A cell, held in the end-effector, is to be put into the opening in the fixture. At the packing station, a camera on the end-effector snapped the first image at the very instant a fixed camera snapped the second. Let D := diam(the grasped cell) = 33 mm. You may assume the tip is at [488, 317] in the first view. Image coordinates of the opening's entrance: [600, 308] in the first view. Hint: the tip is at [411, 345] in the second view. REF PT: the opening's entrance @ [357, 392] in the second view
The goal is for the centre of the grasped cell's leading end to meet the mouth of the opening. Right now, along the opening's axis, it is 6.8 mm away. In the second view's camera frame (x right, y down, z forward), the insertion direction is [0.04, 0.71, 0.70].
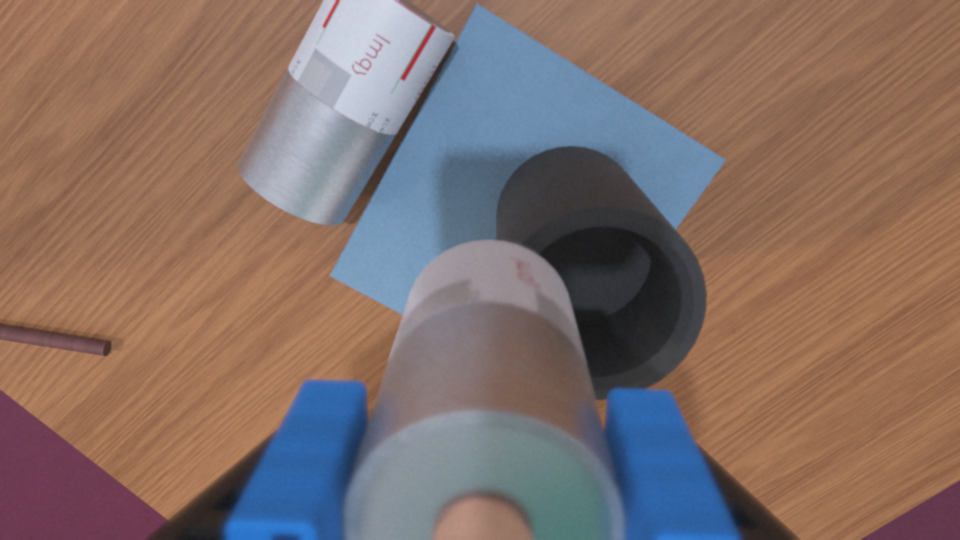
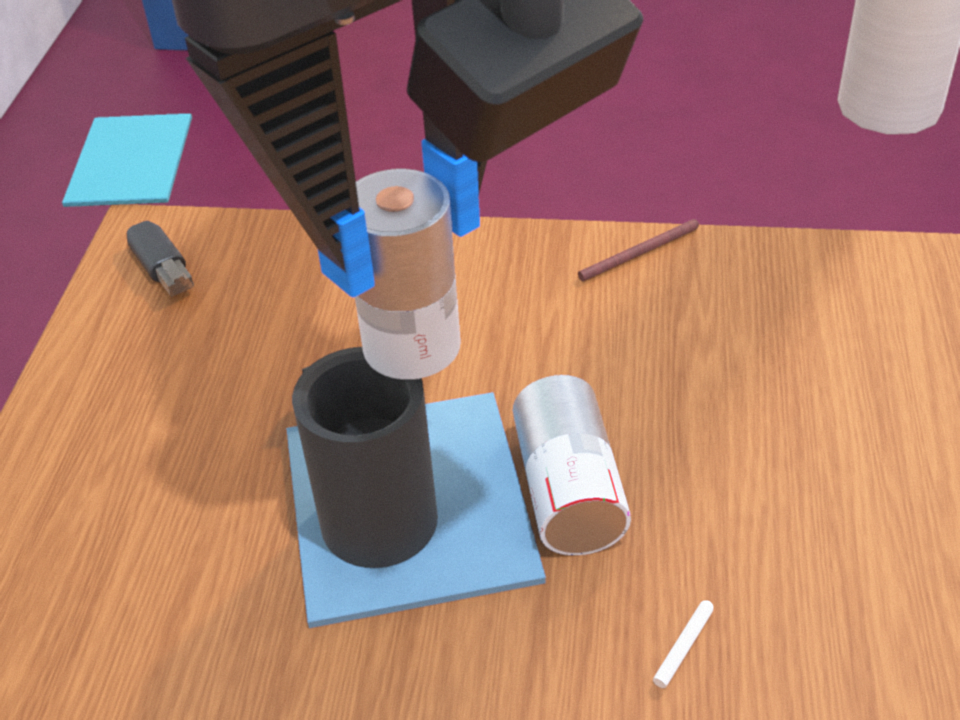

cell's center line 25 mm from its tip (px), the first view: [487, 380]
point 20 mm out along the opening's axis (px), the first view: [616, 352]
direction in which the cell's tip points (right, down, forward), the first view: [0.02, -0.35, 0.94]
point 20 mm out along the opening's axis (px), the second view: [350, 349]
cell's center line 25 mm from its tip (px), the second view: [405, 289]
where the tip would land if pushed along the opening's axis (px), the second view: [413, 359]
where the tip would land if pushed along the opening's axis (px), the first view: [489, 304]

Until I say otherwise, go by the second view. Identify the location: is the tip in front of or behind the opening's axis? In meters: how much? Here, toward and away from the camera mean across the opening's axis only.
0.0119 m behind
